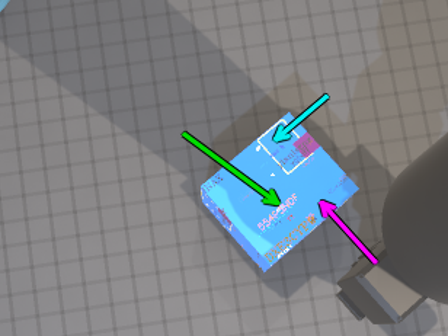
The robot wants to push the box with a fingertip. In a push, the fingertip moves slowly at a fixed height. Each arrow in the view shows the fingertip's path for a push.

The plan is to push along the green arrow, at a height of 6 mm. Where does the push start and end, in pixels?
From (184, 134) to (277, 202)

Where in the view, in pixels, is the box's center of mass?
(276, 195)

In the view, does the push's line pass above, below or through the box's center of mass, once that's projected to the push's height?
Through it

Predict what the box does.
It slides along with almost no turn.
